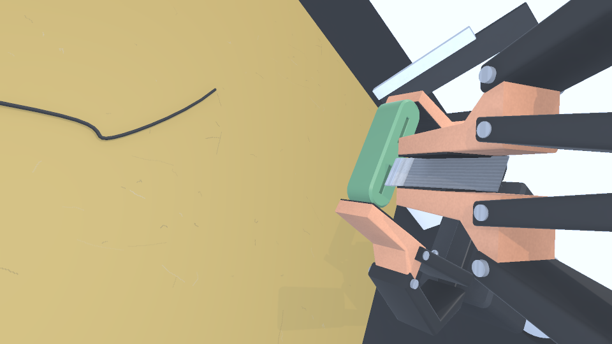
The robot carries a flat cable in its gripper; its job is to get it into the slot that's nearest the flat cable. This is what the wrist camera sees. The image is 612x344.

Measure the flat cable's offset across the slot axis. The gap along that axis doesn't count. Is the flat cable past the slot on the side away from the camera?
No
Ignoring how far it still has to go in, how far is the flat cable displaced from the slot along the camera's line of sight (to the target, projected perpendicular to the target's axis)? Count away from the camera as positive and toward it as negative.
-8 mm
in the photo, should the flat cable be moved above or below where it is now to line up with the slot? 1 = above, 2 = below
2
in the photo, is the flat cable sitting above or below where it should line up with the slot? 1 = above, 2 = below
1
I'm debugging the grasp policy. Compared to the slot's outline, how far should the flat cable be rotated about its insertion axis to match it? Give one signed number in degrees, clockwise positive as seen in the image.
-4°
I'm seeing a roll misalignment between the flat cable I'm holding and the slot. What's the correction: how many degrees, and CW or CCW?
4° CCW
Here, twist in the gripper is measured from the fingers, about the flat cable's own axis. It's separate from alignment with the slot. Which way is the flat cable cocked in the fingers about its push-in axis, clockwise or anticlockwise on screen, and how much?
clockwise, 29°
